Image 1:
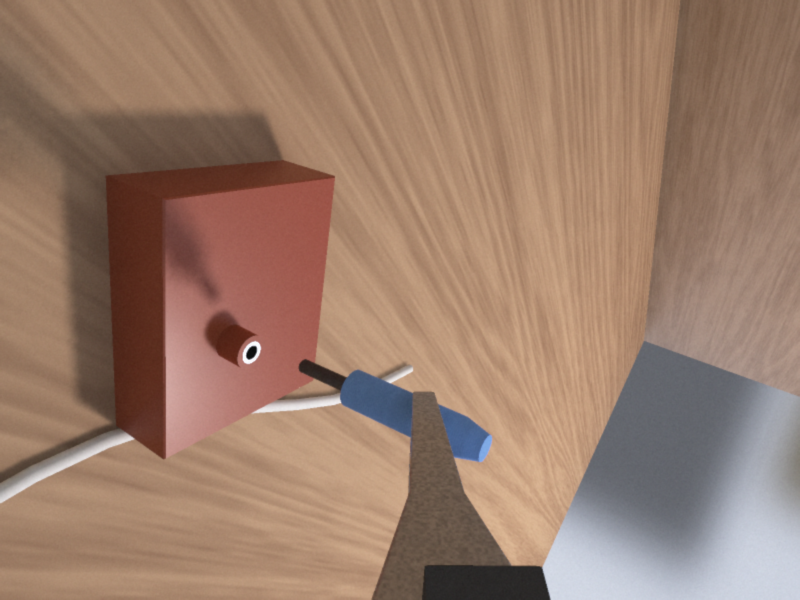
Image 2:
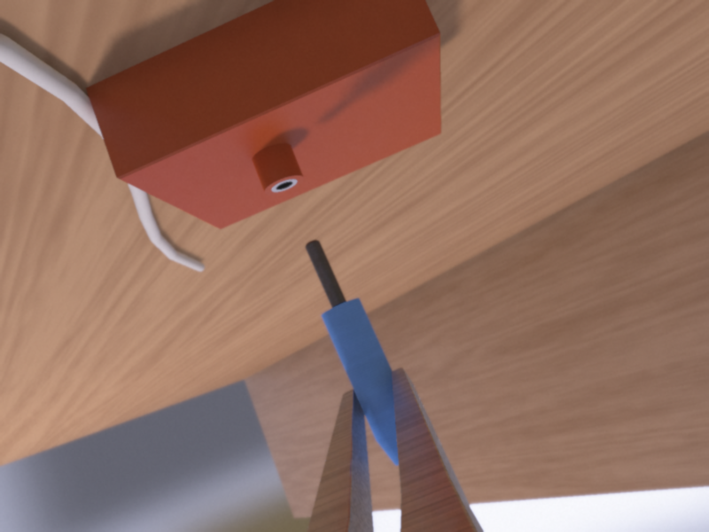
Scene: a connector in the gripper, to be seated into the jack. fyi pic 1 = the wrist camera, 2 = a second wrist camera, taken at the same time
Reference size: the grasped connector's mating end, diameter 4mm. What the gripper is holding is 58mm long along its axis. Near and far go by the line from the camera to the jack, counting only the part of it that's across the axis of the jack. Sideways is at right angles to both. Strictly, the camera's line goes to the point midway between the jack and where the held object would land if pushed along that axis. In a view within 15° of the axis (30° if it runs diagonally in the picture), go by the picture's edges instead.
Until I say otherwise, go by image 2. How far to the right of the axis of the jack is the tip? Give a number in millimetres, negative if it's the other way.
1.1
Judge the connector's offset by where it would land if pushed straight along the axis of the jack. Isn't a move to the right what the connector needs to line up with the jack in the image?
No
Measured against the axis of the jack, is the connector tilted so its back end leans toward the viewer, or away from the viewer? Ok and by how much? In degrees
0 degrees
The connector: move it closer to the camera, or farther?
Closer
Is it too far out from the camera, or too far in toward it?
Too far out from the camera, 5.1 mm.
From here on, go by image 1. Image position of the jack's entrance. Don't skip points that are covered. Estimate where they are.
[251, 352]
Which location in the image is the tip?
[302, 365]
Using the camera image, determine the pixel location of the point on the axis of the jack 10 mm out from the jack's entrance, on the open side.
[276, 365]
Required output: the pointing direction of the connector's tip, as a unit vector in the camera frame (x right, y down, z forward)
[-0.83, -0.29, 0.48]
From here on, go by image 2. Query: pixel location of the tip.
[311, 242]
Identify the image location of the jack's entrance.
[284, 185]
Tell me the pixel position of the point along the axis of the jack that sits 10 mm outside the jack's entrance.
[298, 221]
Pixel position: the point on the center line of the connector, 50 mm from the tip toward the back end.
[394, 428]
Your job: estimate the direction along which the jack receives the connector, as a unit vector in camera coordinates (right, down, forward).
[-0.37, -0.92, 0.16]
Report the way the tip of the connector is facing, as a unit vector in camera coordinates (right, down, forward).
[-0.41, -0.90, 0.16]
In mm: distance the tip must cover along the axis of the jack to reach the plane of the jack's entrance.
14.7 mm
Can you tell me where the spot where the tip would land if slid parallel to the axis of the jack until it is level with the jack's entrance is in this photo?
[290, 189]
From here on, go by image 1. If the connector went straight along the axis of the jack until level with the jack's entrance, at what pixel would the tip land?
[264, 345]
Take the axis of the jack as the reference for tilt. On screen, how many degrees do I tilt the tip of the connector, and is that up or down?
2°, up
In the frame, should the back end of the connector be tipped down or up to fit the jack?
down
